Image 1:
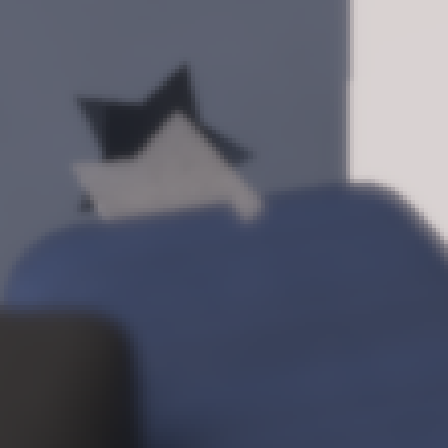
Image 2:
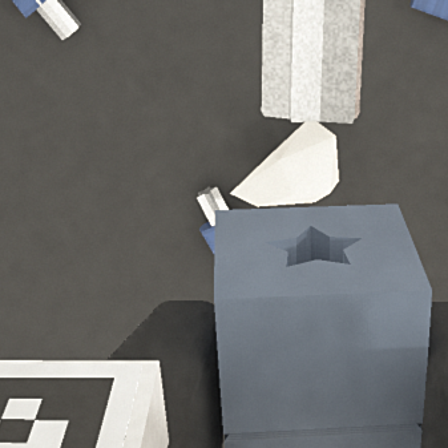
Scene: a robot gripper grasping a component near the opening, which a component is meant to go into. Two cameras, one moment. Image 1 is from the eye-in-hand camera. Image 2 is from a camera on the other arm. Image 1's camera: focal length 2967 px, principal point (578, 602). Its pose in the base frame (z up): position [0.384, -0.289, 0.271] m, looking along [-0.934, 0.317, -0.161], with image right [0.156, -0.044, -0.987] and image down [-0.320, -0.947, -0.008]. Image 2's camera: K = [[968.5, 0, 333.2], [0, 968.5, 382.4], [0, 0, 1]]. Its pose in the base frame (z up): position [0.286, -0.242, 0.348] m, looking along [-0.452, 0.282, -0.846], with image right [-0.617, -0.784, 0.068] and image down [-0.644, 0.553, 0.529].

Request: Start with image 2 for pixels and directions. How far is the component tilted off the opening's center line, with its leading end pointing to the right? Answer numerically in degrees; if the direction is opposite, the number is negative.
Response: -2

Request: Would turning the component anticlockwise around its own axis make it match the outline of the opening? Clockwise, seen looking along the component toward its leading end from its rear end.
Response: No

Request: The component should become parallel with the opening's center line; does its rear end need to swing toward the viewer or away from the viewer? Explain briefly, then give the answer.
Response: If it were straight, the component would be seen about 72° from end-on
It's seen about 85° from end-on
Its rear end leans 85 - 72 = 13° away from the viewer, so its leading end points toward the viewer
So: Toward
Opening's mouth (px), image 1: (157, 154)
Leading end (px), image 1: (156, 206)
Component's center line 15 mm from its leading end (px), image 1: (237, 308)
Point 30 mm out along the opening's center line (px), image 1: (158, 310)
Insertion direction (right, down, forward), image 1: [-0.13, -0.34, 0.93]
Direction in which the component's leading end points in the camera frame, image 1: [-0.34, -0.38, 0.86]
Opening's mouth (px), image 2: (314, 247)
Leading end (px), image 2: (313, 118)
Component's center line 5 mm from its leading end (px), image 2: (316, 54)
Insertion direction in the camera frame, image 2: [0.00, 0.84, 0.54]
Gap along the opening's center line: 11.6 mm
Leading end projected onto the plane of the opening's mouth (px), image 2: (314, 247)
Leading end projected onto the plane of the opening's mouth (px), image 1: (156, 154)
